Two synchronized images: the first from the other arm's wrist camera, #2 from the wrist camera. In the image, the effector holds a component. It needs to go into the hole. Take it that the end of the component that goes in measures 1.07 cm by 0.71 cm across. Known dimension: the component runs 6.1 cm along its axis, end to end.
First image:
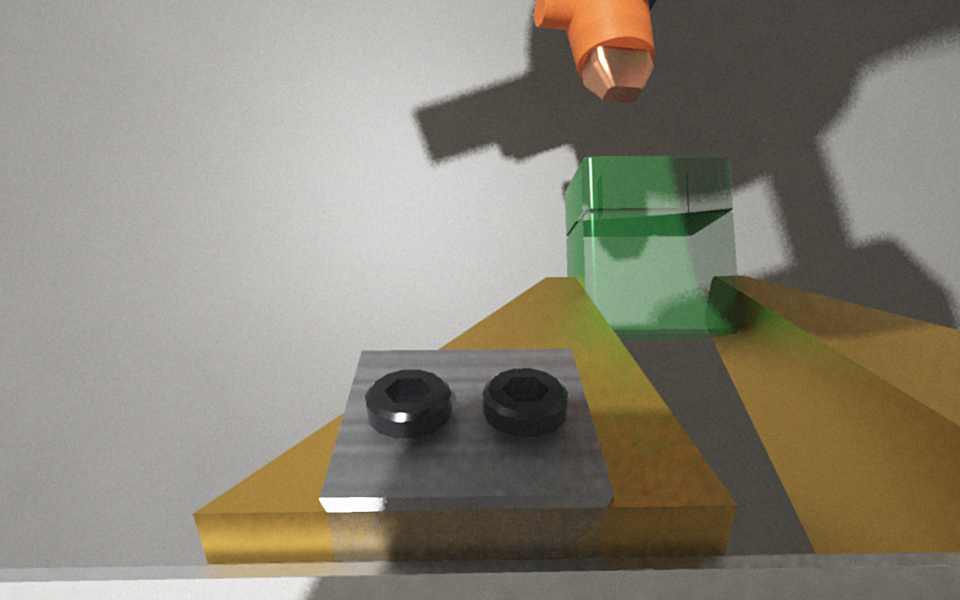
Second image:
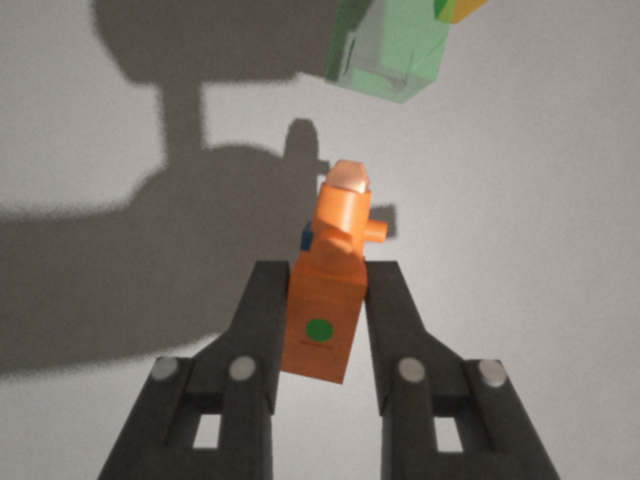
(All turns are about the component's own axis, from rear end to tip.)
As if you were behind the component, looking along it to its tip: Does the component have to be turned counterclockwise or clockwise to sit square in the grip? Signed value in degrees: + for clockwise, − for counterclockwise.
+6.1

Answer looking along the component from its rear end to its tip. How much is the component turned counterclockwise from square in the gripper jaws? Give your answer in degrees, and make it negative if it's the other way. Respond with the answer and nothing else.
+6.1

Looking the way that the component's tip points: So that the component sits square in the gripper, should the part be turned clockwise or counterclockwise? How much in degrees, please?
clockwise, 6.1 degrees

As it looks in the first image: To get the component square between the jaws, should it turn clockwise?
no

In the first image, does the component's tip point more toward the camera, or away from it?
toward
